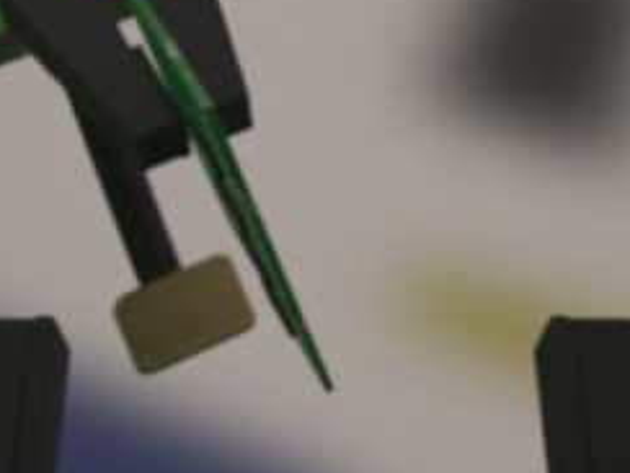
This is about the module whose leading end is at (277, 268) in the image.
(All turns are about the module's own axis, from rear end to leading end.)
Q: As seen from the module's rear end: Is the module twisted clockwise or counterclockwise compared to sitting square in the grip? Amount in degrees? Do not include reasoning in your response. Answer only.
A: Clockwise, 8.6°
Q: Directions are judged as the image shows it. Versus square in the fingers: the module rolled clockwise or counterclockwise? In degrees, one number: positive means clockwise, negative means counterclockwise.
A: -8.6
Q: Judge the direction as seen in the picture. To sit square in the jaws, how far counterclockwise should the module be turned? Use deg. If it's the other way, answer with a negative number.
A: -8.6
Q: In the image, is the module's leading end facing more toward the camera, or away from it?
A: Toward
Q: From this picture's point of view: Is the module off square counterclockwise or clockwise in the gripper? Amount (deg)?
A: Counterclockwise, 8.6°
